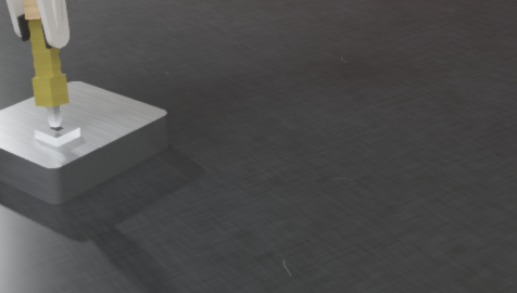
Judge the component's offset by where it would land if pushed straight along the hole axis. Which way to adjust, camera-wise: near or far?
Far.
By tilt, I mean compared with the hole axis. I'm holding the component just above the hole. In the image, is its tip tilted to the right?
Yes
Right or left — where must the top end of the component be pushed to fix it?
It must be pushed to the right.
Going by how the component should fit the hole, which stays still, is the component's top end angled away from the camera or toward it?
The top end is angled 16 degrees away from the camera.
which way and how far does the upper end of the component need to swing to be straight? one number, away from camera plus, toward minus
-16°
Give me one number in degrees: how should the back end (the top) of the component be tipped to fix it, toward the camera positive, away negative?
+16°
